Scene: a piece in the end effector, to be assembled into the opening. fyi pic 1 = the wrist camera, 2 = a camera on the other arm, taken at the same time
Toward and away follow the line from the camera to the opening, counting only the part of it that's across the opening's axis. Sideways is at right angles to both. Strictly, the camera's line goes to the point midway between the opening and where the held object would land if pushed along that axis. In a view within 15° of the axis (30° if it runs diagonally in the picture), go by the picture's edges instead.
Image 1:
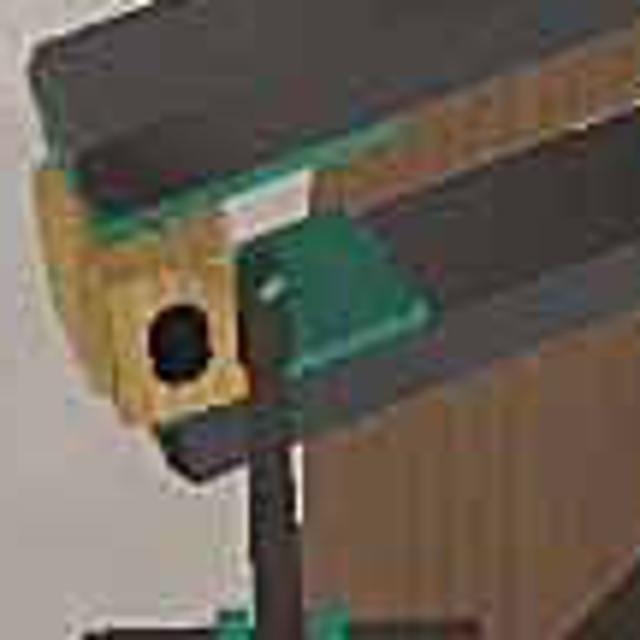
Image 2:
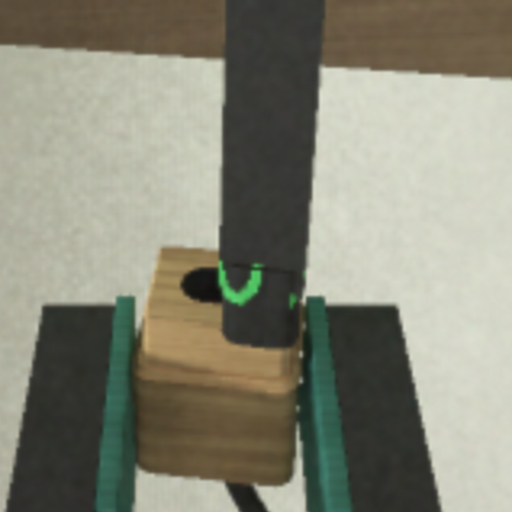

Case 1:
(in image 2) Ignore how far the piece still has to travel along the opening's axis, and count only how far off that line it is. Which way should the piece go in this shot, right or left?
It should go left.
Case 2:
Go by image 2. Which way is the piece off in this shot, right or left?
It's off to the right.
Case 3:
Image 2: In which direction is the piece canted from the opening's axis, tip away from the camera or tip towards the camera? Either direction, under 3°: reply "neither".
Towards
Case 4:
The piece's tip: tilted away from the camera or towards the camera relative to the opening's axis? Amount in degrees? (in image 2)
17° towards
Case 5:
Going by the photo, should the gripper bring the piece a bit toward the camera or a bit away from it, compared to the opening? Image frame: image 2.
A bit away from the camera, 8.7 mm.
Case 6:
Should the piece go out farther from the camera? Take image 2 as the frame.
Yes
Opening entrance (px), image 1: (179, 345)
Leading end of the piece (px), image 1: (261, 283)
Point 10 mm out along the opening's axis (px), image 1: (211, 406)
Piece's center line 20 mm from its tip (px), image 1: (267, 419)
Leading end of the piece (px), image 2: (259, 336)
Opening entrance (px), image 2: (221, 285)
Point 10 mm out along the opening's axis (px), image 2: (222, 217)
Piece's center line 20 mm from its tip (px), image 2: (268, 160)
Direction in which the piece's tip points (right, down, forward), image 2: [-0.04, 0.98, 0.18]
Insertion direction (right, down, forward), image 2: [0.00, 0.89, 0.46]
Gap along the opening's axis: 0.9 mm
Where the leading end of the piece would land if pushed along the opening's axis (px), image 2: (259, 342)
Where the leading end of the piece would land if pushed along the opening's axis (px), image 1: (258, 278)
